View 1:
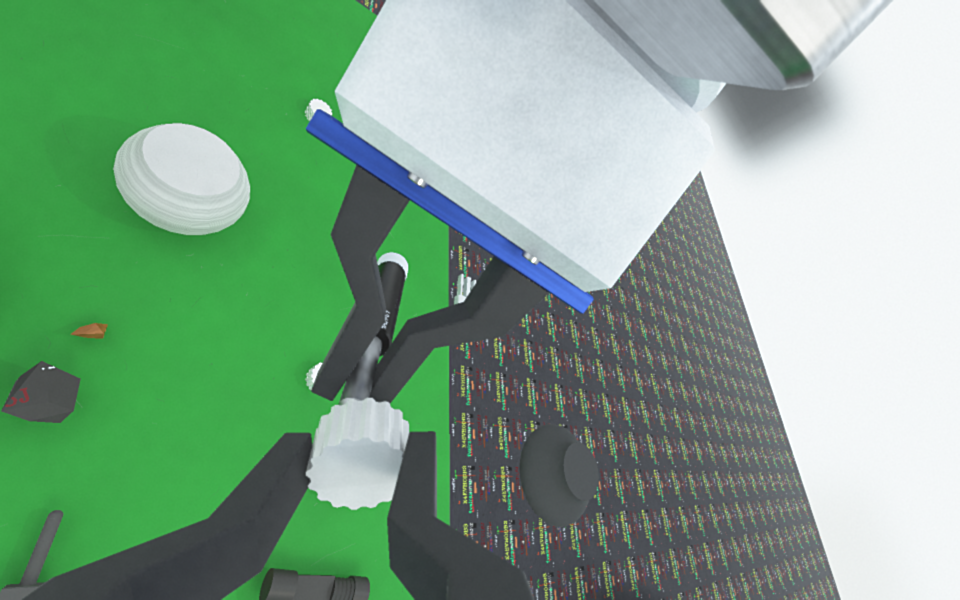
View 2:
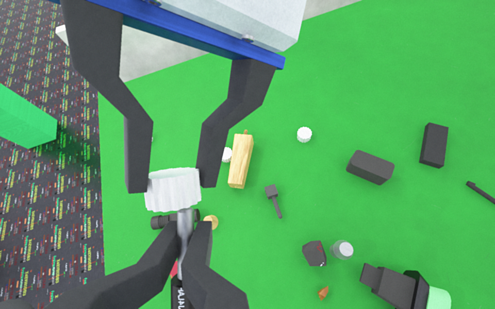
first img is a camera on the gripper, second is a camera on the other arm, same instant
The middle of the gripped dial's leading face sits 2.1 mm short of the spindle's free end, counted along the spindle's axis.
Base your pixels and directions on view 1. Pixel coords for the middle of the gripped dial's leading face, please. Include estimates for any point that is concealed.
(363, 433)

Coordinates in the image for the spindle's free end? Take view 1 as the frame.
(351, 410)

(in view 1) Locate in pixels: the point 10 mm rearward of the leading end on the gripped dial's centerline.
(360, 462)

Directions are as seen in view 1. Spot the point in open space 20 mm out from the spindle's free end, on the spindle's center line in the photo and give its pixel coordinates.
(332, 475)

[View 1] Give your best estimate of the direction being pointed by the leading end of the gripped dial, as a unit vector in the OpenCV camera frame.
[-0.17, -0.45, 0.88]

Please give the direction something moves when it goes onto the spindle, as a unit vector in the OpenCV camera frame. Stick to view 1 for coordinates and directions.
[-0.06, -0.49, 0.87]

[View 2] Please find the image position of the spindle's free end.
(185, 208)

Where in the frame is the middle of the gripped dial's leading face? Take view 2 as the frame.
(174, 201)

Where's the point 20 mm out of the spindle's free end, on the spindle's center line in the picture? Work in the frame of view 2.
(185, 163)

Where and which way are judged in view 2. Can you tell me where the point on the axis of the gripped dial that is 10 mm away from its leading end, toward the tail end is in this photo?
(172, 180)

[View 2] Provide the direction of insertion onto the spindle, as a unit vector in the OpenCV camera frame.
[0.00, 1.00, 0.02]

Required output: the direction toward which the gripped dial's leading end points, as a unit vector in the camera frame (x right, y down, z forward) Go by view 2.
[0.07, 0.99, 0.12]

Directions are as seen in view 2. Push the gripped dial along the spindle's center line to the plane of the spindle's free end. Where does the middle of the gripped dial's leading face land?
(174, 206)

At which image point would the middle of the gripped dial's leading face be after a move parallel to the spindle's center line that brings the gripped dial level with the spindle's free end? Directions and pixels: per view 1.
(365, 427)

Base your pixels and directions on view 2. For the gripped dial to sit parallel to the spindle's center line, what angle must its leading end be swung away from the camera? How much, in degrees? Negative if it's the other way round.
-4

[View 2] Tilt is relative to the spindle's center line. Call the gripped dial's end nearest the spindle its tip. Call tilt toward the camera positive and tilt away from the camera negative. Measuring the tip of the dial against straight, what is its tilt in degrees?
-4°

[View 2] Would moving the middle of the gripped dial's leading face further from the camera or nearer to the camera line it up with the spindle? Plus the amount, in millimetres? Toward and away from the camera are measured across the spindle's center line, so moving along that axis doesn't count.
nearer, 5.0 mm

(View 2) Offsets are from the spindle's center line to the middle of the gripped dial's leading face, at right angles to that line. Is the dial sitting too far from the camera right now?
Yes

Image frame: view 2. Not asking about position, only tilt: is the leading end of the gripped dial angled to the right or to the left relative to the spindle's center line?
right

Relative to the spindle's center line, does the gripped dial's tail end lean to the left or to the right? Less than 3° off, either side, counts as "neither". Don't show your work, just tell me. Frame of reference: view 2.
left

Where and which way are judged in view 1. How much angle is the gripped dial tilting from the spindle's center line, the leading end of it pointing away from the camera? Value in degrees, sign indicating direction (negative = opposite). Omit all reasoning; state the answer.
4

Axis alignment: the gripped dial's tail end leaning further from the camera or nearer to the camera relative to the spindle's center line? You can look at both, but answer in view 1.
nearer
